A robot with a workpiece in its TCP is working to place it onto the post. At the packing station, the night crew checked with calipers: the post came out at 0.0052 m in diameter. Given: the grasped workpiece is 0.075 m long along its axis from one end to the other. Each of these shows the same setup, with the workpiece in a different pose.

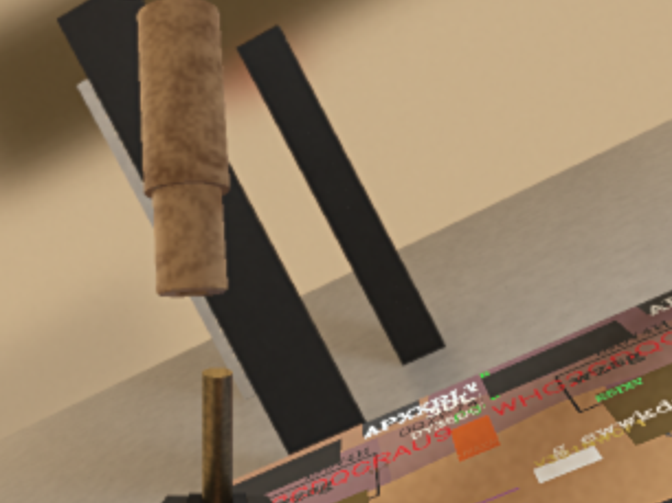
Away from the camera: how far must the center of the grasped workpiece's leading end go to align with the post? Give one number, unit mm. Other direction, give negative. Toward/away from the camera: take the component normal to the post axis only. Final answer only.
1.1

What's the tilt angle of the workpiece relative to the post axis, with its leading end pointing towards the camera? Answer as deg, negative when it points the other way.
19

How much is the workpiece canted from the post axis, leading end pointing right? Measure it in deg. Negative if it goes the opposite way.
3

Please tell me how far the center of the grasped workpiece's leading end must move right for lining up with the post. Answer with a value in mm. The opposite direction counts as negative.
4.2

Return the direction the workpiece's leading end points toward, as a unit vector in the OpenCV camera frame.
[0.06, 0.97, -0.23]

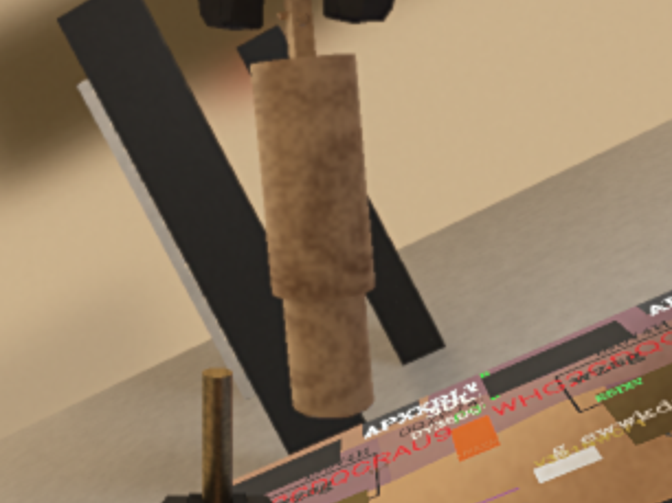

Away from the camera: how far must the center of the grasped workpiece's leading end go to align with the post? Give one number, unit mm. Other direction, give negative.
16.8

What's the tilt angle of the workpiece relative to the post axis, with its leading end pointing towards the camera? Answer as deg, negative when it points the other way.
-1

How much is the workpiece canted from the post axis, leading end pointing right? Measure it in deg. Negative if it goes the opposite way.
6

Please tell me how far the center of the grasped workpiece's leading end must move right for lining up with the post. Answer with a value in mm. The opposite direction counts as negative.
-17.9

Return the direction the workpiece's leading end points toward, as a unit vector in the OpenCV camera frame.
[0.10, 0.99, 0.11]

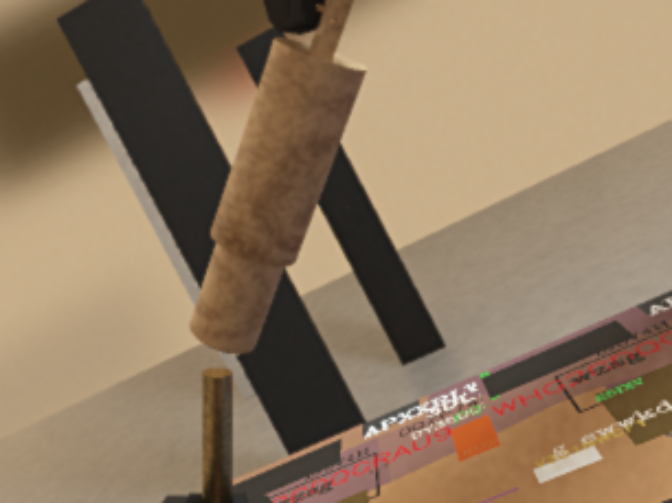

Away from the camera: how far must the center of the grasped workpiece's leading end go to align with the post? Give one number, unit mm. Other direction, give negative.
-1.0

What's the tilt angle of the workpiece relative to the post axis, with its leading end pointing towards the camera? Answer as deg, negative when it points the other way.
-13

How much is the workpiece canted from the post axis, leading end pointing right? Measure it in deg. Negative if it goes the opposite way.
-17

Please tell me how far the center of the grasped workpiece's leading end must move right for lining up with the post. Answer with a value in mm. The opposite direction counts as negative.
-0.8

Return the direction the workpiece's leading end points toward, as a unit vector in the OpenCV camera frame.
[-0.30, 0.90, 0.31]

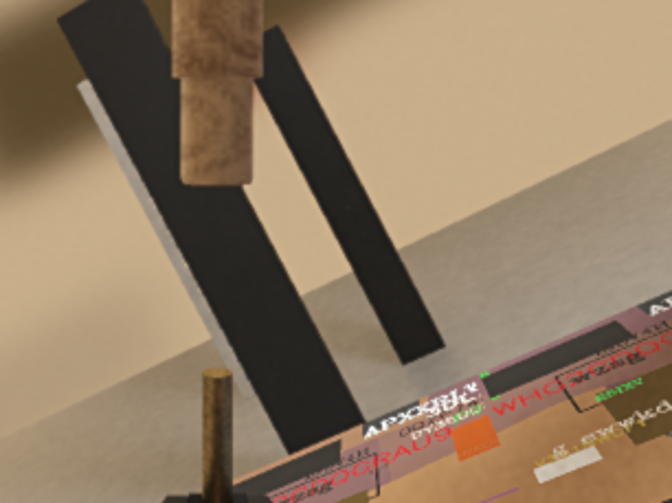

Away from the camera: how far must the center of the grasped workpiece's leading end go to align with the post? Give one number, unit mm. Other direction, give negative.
0.0

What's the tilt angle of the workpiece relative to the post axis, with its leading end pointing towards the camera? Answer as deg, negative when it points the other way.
0

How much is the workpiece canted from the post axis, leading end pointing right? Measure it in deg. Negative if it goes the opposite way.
0

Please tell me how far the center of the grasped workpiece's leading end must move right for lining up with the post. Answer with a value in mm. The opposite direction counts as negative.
0.0

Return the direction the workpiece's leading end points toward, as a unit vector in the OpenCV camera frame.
[0.00, 1.00, 0.09]

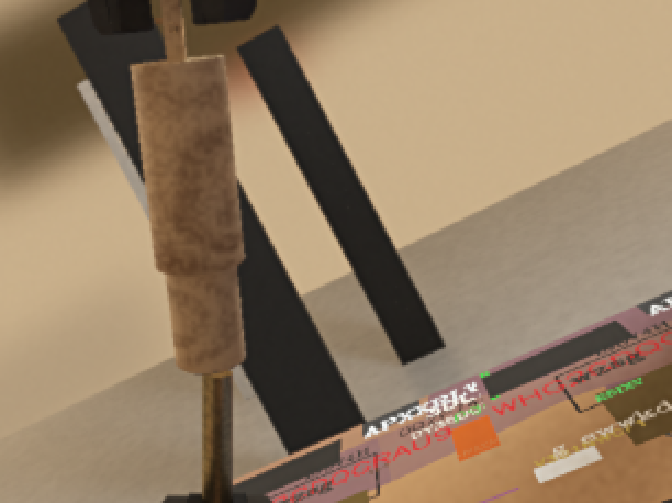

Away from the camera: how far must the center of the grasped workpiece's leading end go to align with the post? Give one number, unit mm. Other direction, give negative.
0.7

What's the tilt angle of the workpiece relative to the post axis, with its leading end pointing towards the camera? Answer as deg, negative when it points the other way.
-6

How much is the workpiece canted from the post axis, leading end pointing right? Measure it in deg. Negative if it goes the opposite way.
6

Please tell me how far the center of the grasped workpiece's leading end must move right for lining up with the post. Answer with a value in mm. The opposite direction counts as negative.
1.1

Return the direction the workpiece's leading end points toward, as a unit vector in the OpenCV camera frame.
[0.10, 0.97, 0.20]

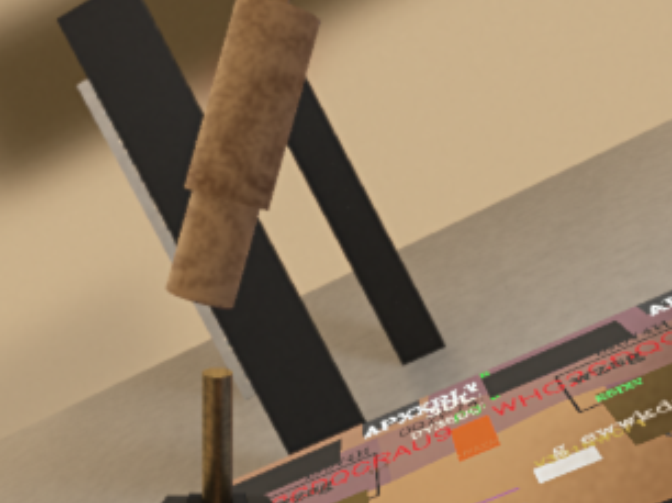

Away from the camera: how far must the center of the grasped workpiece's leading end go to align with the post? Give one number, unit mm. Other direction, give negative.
-0.1

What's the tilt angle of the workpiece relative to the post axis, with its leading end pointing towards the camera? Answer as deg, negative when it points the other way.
5

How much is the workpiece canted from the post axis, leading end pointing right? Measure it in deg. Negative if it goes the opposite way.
-15

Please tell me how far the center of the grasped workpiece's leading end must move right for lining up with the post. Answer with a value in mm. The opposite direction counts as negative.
3.1

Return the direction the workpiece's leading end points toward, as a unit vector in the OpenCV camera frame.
[-0.27, 0.96, 0.00]

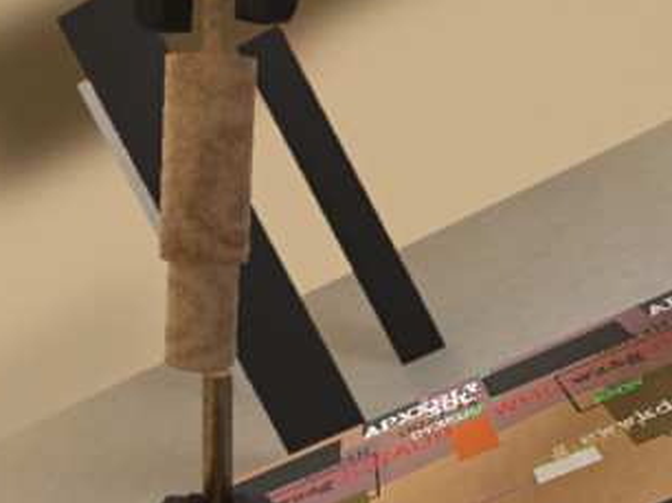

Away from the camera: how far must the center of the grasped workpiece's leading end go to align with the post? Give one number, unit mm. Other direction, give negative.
2.6

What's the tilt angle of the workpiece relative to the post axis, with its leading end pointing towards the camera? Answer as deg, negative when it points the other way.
1

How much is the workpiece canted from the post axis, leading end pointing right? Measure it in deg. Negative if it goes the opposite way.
-2

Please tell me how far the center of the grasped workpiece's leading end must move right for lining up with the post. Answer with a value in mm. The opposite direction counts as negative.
2.9

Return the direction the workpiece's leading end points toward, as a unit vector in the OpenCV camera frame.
[-0.04, 1.00, 0.07]

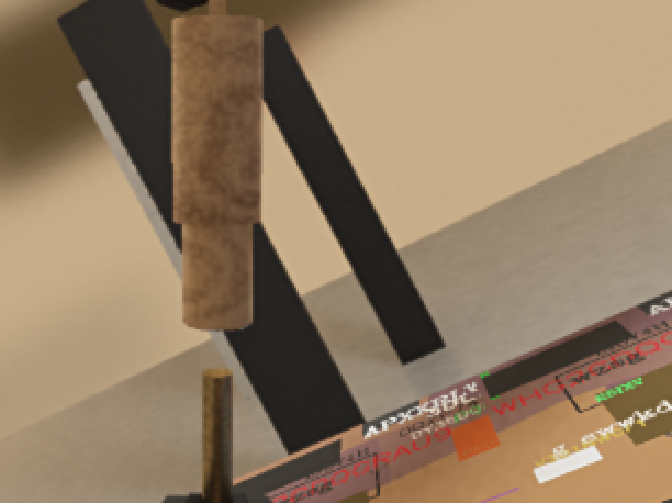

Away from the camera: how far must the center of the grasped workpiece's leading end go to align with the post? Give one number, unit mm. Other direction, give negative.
0.0

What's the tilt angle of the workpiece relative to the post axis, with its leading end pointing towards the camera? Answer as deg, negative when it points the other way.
0

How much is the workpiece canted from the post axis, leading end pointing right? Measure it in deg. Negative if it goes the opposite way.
0

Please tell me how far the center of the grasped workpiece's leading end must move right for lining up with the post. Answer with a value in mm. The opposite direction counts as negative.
0.0

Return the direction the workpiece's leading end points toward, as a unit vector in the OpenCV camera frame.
[0.00, 1.00, 0.09]
